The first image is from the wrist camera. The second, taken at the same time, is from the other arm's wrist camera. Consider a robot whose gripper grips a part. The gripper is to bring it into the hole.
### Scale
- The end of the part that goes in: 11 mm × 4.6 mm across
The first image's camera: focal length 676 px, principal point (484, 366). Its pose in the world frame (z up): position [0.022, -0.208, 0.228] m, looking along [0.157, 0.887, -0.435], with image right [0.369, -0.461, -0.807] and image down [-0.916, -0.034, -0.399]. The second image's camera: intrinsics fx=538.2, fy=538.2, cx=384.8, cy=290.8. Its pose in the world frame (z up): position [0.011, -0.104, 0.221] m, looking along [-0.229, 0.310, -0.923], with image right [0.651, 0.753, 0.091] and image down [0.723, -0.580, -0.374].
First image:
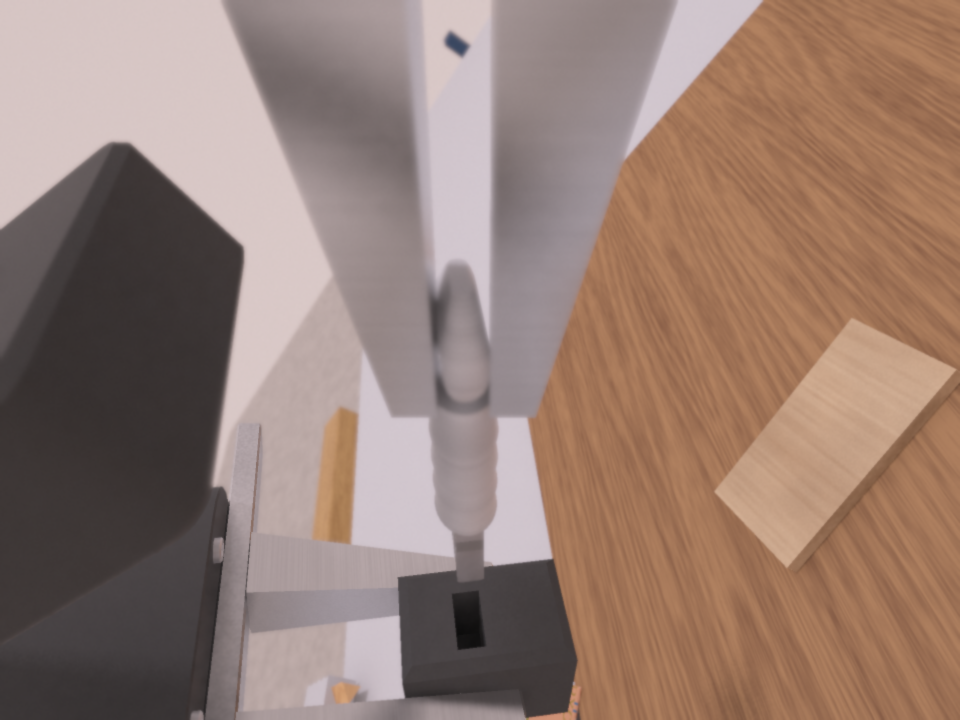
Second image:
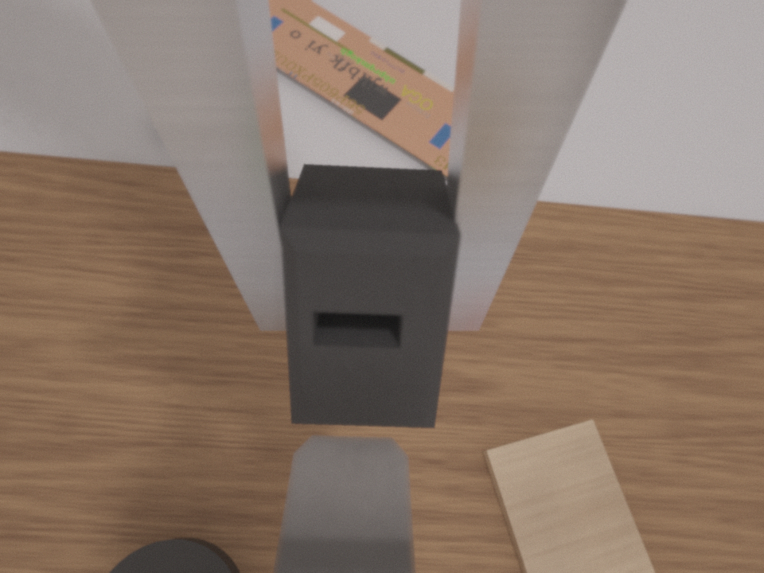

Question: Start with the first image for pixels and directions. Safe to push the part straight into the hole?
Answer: Yes. It's lined up and straight, so slide it straight in.
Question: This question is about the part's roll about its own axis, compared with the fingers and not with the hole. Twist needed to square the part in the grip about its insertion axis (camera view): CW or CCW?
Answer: CW
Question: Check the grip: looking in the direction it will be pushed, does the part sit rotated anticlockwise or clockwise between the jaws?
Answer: It sits rotated anticlockwise between the jaws.
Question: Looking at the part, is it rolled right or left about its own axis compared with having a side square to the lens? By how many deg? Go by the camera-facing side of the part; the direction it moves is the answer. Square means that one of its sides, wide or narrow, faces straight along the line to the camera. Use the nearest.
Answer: 5 degrees right
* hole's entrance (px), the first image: (468, 619)
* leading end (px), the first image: (467, 561)
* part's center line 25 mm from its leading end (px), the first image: (464, 472)
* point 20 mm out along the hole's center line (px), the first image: (466, 564)
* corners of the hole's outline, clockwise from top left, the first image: (451, 593), (478, 590), (486, 646), (457, 650)
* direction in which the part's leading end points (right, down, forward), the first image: [0.00, 0.75, 0.66]
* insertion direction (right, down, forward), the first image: [0.00, 0.75, 0.66]
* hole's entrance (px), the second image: (357, 330)
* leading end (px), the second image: (352, 448)
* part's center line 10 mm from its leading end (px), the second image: (347, 536)
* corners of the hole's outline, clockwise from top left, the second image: (312, 311), (403, 314), (400, 348), (313, 345)
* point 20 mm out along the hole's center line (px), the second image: (350, 442)
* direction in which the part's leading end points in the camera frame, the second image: [-0.01, -0.53, 0.85]
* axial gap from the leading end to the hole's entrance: 20.6 mm
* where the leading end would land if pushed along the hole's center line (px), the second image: (358, 331)
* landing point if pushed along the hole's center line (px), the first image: (469, 618)
